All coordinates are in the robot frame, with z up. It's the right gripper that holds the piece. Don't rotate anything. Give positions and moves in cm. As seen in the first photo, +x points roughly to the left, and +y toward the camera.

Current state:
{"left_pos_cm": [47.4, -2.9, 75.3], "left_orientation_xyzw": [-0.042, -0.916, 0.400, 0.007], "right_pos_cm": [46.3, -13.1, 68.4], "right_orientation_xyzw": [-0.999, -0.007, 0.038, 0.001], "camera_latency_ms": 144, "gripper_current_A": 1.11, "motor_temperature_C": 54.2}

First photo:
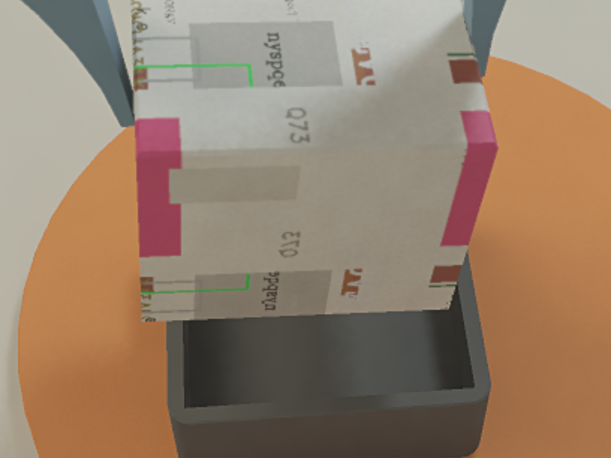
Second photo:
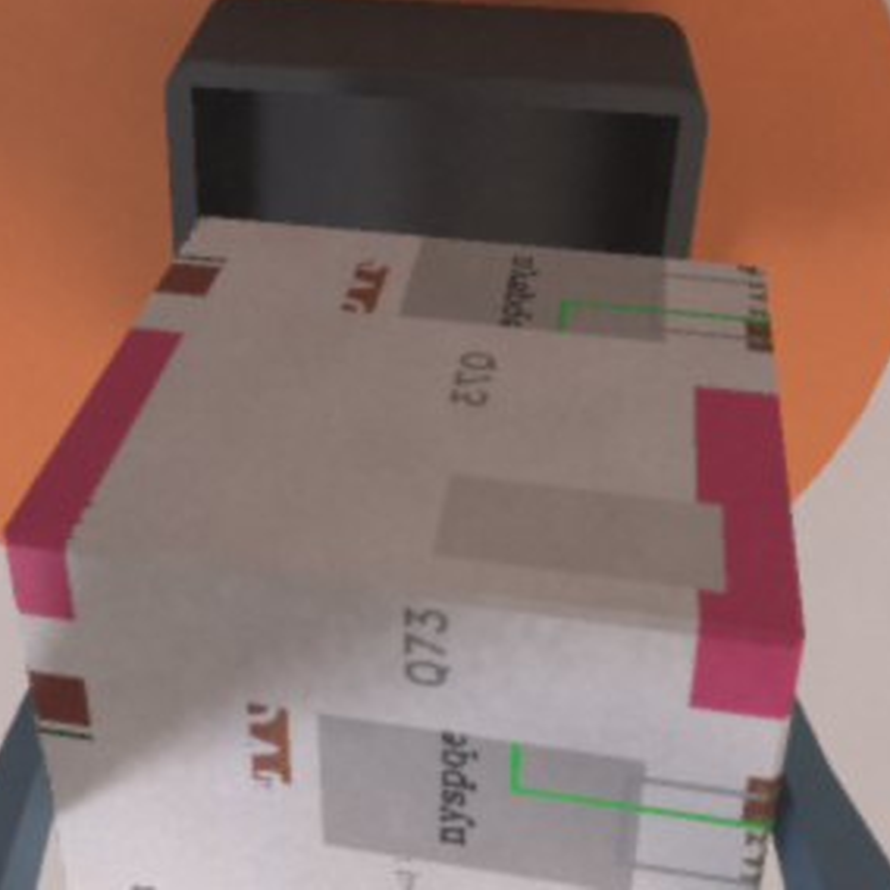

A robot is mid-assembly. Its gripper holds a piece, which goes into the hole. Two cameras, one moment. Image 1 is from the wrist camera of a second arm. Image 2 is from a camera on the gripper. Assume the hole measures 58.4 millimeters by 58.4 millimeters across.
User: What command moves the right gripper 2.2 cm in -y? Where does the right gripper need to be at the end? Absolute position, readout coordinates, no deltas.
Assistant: [46.3, -15.3, 68.4]
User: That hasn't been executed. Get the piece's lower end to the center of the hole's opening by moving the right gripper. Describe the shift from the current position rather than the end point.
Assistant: [-0.7, 0.0, -2.9]
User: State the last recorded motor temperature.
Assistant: 54.2 C
